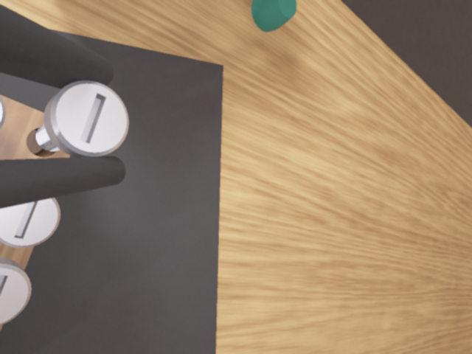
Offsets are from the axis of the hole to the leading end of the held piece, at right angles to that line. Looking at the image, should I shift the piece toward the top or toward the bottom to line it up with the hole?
Shift it toward the bottom of the image.
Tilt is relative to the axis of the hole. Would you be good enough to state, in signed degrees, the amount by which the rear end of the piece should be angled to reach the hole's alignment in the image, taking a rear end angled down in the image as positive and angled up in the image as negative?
+6°
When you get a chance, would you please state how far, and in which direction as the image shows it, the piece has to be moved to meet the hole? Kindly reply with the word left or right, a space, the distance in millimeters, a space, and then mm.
left 2.6 mm
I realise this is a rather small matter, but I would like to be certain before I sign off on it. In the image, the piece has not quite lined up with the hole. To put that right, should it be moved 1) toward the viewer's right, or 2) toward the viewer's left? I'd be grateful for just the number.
2
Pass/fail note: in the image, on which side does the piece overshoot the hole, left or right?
Right
